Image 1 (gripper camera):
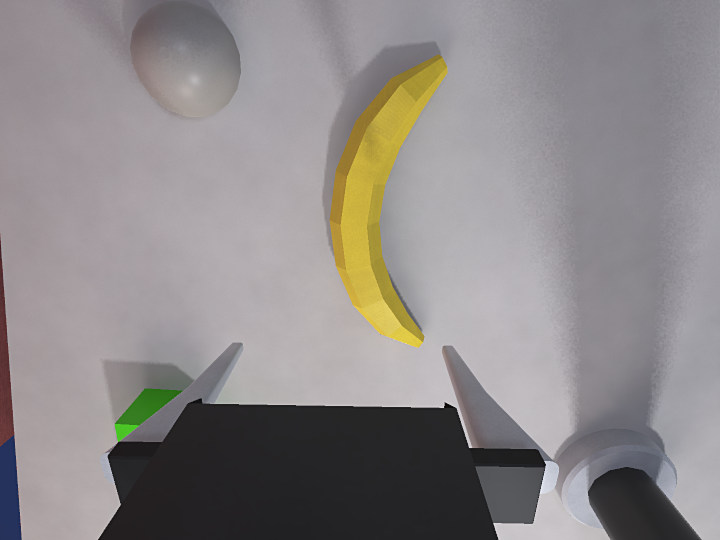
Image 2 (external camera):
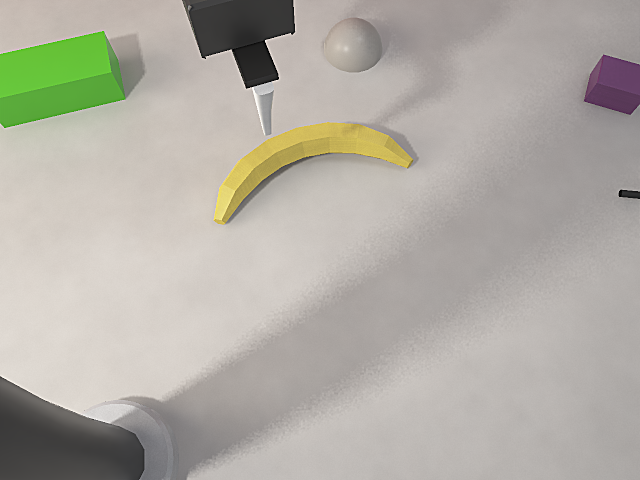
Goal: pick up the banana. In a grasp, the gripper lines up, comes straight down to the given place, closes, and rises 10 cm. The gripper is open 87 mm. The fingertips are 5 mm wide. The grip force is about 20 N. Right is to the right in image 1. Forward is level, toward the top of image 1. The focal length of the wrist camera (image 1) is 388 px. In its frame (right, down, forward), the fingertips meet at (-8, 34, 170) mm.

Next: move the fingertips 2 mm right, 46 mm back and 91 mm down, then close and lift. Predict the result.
It slips out of the fingers as they lift.

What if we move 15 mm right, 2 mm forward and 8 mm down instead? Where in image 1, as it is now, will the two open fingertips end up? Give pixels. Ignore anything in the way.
(280, 334) and (471, 337)

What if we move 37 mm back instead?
(251, 414) and (436, 417)

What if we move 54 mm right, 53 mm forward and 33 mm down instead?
(366, 211) and (553, 213)

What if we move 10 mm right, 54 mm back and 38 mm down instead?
(289, 393) and (439, 396)

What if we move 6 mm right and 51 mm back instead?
(265, 439) and (446, 442)

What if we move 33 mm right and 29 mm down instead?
(324, 317) and (496, 319)

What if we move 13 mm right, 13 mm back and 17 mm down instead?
(283, 351) and (461, 354)

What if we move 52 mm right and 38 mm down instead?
(362, 309) and (527, 312)
